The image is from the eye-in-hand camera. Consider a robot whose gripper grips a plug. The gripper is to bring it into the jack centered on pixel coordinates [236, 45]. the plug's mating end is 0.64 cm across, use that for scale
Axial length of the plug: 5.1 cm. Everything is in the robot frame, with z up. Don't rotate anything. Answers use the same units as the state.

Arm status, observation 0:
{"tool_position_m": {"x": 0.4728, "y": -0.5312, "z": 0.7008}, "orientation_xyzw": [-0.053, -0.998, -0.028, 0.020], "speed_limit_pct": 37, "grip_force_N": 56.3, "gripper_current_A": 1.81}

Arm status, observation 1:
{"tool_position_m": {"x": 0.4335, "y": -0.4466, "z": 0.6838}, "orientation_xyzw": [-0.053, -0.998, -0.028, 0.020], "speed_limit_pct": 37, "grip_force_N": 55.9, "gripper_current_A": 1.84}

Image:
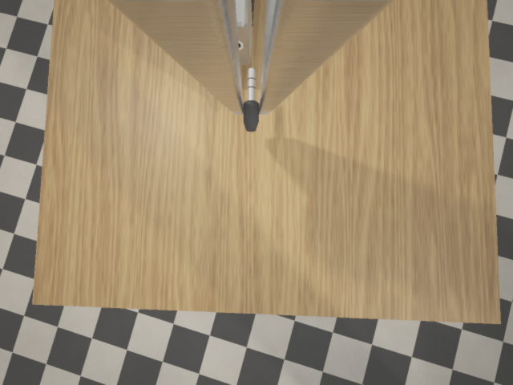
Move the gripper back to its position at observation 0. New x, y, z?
{"x": 0.4728, "y": -0.5312, "z": 0.7008}
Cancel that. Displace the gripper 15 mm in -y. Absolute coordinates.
{"x": 0.4335, "y": -0.4616, "z": 0.6838}
